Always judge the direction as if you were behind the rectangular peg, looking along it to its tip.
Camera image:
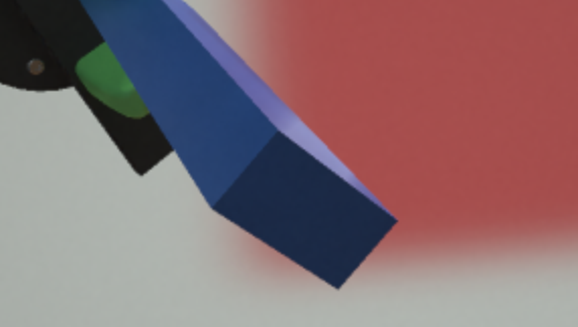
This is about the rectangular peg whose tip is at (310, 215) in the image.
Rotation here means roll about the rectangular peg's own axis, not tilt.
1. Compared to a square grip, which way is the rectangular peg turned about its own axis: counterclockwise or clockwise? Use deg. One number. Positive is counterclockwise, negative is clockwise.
-20
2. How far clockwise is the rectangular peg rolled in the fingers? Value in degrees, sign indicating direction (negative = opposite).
20
